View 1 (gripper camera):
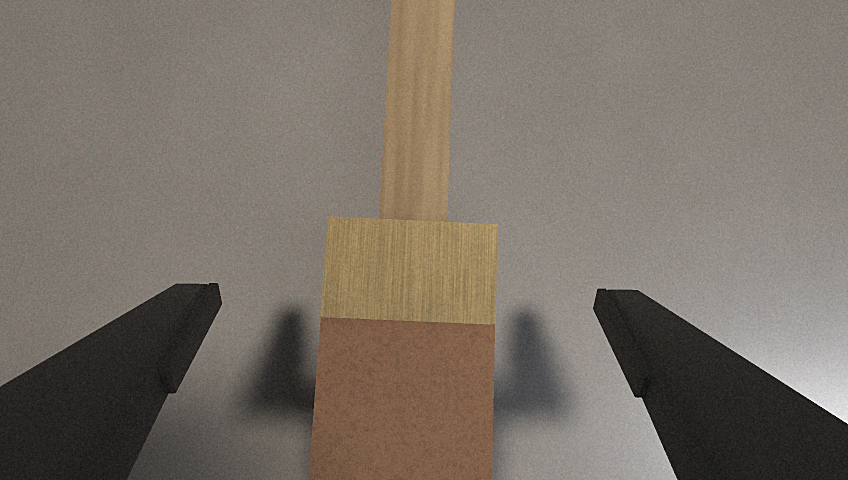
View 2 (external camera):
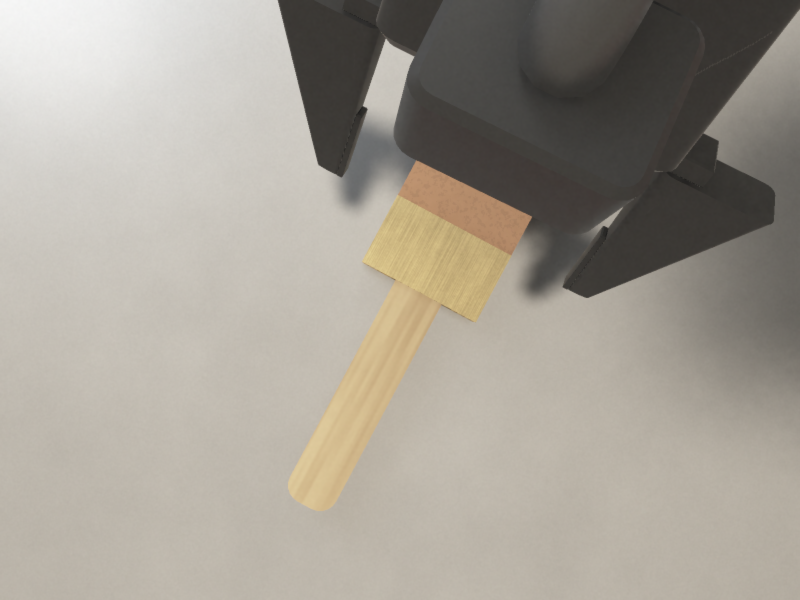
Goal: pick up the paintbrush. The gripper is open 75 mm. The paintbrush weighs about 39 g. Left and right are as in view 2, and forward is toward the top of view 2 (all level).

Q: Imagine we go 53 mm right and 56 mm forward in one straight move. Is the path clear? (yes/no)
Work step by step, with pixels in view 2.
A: Path of the gripper's tip: (454, 227) to (626, 46)
Height above the table: 42 mm to 42 mm
Nothing is in the way.
Answer: yes
